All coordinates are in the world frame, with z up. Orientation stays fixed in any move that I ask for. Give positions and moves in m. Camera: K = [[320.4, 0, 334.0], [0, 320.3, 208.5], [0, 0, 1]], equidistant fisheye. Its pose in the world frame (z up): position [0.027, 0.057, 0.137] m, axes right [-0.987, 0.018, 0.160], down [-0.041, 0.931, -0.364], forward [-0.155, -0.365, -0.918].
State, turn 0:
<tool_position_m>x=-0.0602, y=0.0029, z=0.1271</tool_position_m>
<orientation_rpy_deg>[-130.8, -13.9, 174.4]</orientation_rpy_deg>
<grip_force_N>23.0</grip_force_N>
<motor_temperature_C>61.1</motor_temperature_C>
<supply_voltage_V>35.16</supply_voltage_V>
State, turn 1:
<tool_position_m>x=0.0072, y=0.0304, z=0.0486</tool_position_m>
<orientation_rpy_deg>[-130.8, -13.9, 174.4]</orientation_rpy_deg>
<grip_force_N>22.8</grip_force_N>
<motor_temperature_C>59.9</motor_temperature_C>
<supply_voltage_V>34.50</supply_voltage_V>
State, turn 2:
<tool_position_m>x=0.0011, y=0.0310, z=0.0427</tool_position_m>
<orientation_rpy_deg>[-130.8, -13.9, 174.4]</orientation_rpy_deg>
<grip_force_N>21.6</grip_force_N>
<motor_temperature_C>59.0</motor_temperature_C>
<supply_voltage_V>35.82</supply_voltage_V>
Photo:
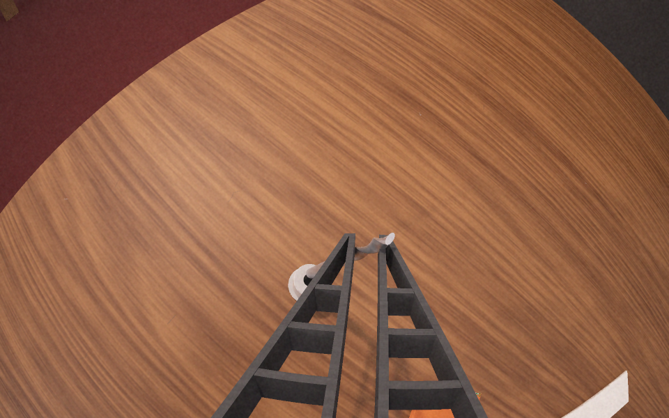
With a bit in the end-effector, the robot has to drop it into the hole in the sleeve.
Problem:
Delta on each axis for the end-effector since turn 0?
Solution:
x=0.0613, y=0.0281, z=-0.0844

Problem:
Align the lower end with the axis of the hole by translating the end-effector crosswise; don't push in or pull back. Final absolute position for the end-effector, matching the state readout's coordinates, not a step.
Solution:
x=0.0011, y=0.0337, z=0.0427
